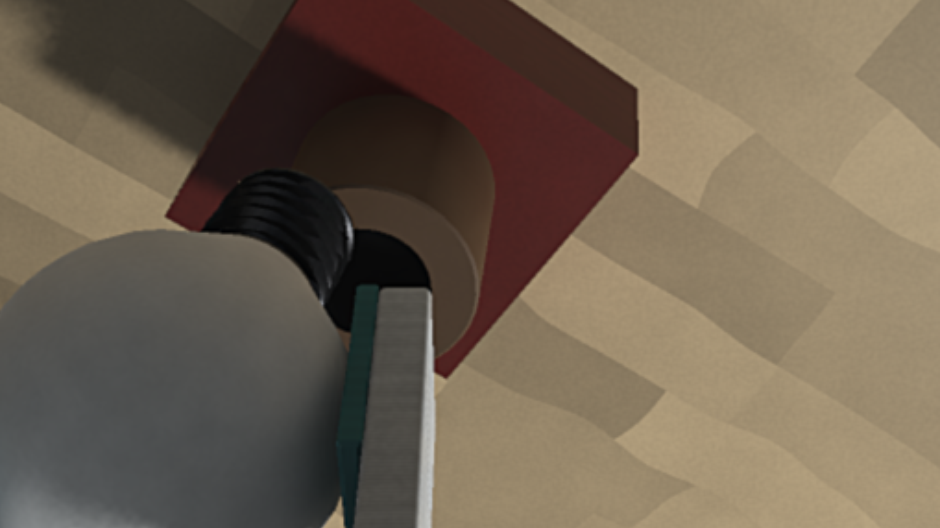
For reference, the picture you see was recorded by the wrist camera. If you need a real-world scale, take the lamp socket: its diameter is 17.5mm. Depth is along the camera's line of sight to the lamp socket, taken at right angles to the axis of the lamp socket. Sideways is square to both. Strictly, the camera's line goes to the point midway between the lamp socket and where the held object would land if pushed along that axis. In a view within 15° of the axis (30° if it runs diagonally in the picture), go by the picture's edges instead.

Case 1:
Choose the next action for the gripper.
Swing the held light bulb's rear end 6.1° right, pivoting on its leading end. Move the held light bulb 12 mm right and 9 mm farther from the camera. Then guide it straight in.
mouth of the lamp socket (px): (366, 284)
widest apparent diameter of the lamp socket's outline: 131 px
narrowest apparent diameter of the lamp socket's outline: 106 px
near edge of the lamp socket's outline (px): (385, 232)
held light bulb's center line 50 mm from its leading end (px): (122, 492)
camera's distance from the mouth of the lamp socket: 17.6 cm
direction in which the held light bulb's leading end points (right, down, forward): [0.17, -0.57, 0.80]
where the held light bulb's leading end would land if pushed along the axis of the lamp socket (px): (301, 198)
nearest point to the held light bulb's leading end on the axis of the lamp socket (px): (359, 312)
